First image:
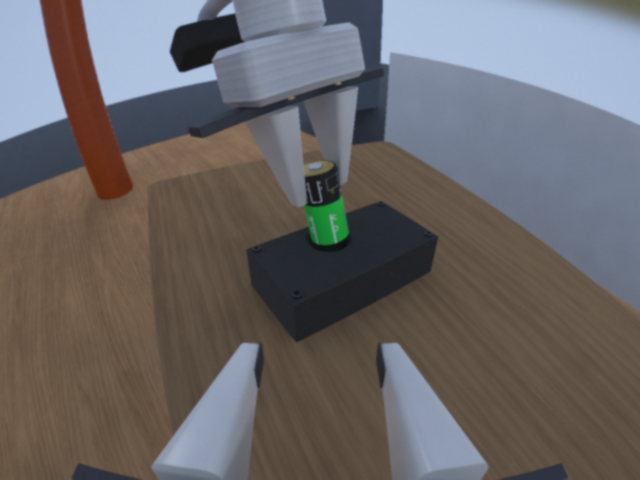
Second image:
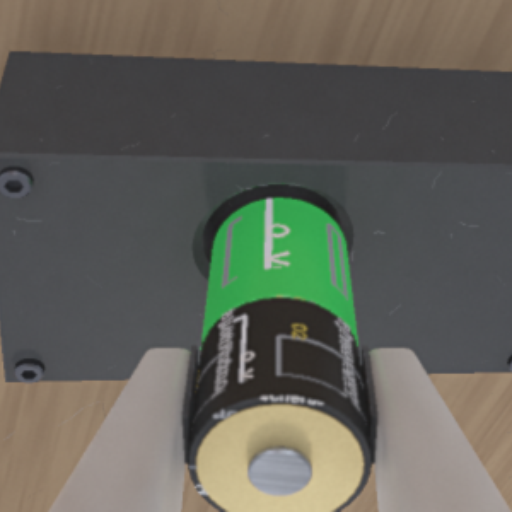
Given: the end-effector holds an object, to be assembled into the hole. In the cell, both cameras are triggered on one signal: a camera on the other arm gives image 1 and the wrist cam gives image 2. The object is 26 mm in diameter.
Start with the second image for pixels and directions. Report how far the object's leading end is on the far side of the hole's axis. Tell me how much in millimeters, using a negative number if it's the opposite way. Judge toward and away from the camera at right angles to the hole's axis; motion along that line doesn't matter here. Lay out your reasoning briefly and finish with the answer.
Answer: The second image: leading end at [279, 253], hole at [273, 244]
The first image: leading end at [330, 234], hole at [328, 238]
Let g be the gap along the axis, d the offset away from the second image's camera, and s the offset to the right in the second image
s ≈ 0.9 mm
In the second image it looks 1.9 mm out along the axis: 0.71 g + 0.7 d = 1.9
In the first image it looks 2.4 mm out along the axis: 0.82 g - 0.38 d + 0.43 s = 2.4
Solving: g = 2.5 mm, d = 0.2 mm
Final answer: 0.2
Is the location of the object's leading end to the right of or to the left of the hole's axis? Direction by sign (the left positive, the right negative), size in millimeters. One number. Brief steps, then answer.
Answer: Leading end at [279, 253], hole at [273, 244]
Gap along the axis ≈ 2.6 mm
Pushed straight in, it lands at [278, 244]
Its miss has a component of 4.7 px to the right
Scale that way ≈ 5.09 px/mm
Offset = 4.7 / 5.09 = 0.9 mm
Final answer: -0.9
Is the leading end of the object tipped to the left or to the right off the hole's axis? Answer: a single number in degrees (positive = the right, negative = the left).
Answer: 5
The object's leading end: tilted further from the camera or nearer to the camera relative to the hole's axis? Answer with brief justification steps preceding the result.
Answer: If it were straight, the object would be seen about 46° from end-on
It's seen about 36° from end-on
Its rear end leans 46 - 36 = 10° nearer to the camera, so its leading end points further from the camera
Final answer: Further
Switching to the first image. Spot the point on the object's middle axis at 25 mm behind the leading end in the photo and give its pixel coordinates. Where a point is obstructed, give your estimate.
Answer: [323, 202]
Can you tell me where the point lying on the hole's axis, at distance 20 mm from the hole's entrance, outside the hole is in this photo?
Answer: [329, 213]
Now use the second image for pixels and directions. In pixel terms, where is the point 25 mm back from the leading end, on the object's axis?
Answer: [279, 343]
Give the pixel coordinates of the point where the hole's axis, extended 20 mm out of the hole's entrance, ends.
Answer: [285, 325]
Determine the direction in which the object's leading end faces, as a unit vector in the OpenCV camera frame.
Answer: [0.00, -0.44, 0.90]
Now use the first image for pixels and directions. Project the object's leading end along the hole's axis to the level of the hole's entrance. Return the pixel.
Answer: [329, 237]
